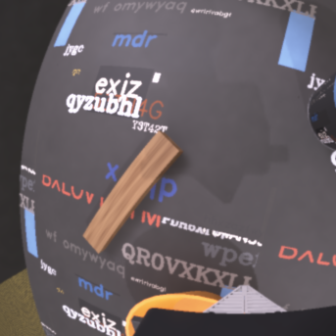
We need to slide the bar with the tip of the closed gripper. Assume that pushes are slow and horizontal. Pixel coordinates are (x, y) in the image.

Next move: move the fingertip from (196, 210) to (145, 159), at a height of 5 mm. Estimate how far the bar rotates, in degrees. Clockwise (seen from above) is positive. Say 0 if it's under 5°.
-21
